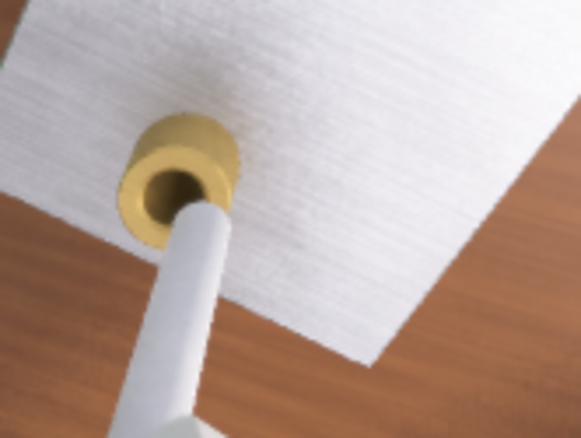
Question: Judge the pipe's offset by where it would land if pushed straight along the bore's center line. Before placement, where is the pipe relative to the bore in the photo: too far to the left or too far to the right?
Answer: It's too far to the right.

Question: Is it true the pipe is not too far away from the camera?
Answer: Yes

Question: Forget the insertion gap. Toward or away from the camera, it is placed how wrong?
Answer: Too much toward the camera

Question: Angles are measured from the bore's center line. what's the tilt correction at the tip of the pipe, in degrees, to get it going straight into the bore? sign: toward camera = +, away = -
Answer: +3°

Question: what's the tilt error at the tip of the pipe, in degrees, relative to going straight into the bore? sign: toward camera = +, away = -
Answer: -3°
